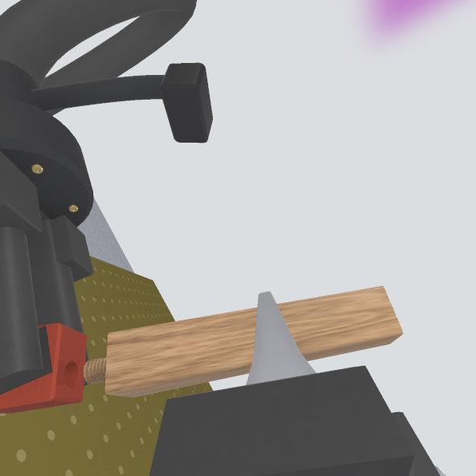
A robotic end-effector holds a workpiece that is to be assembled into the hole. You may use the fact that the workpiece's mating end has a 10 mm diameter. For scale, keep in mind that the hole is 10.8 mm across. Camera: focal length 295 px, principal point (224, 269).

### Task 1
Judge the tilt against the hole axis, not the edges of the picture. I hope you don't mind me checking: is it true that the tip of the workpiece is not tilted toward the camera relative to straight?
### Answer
Yes

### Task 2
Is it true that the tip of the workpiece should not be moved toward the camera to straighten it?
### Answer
No

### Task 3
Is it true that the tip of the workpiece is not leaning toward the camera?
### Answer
Yes
